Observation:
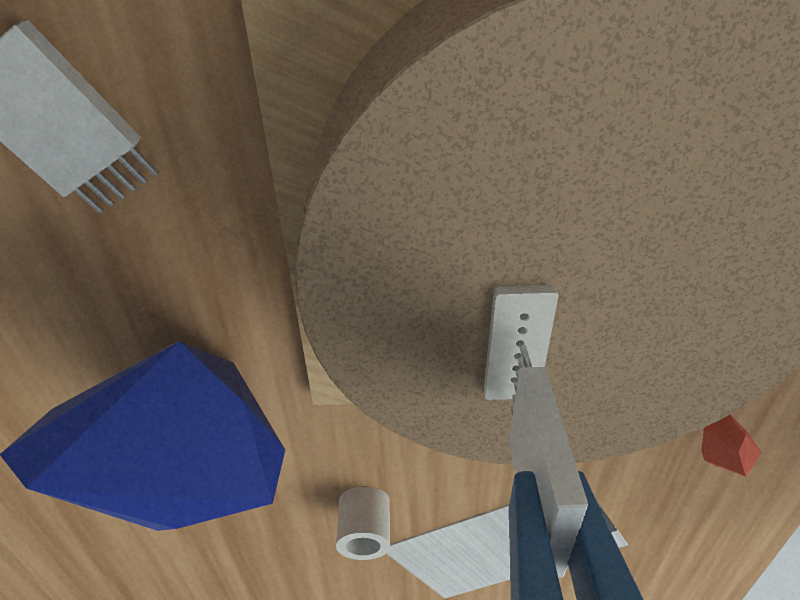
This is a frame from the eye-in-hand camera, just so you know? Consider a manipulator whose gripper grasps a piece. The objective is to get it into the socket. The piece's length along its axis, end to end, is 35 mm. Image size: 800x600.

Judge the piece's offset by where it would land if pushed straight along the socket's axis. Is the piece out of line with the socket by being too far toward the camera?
No

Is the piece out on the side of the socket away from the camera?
Yes

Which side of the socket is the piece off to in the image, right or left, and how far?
Left, 1.6 mm

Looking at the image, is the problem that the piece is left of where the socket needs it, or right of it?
It's left of it.
